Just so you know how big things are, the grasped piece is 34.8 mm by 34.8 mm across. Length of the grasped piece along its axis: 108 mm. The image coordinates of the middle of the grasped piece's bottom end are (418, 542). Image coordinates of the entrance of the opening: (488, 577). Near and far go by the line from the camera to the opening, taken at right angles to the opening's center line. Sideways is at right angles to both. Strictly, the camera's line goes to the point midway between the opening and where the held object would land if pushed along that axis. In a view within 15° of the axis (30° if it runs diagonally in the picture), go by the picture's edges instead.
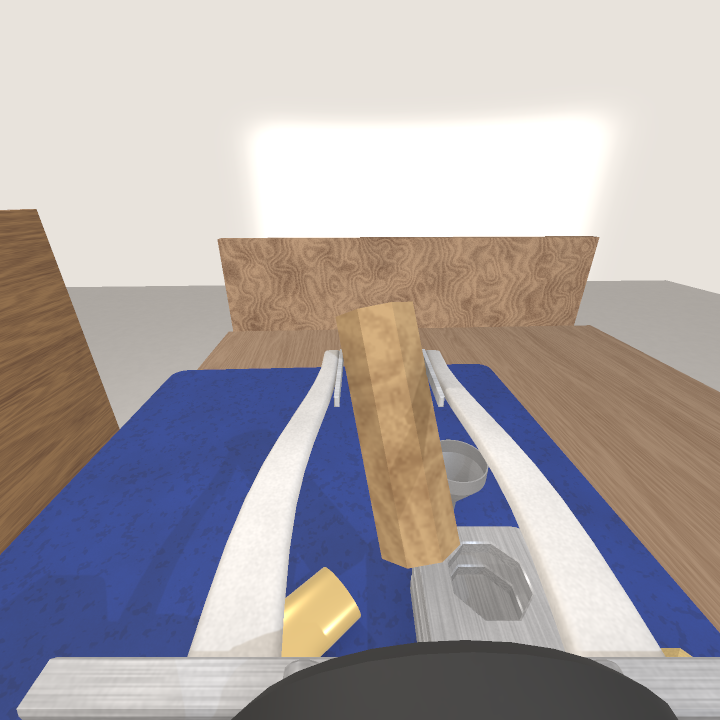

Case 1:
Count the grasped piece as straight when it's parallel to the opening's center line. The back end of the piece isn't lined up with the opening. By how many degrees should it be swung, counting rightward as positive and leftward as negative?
+20°
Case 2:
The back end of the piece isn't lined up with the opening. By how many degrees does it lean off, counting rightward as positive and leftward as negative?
-20°
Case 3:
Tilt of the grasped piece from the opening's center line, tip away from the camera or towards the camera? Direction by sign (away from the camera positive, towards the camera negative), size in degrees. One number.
-20
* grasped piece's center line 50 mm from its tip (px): (397, 435)
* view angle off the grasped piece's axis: 61 deg
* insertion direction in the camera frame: [0.00, 0.90, 0.43]
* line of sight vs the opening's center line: 36 deg
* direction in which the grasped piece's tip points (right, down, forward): [0.19, 0.98, -0.01]
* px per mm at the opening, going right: 2.4
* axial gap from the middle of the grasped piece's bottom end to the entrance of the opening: 20.9 mm
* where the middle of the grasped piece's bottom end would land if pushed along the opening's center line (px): (415, 571)
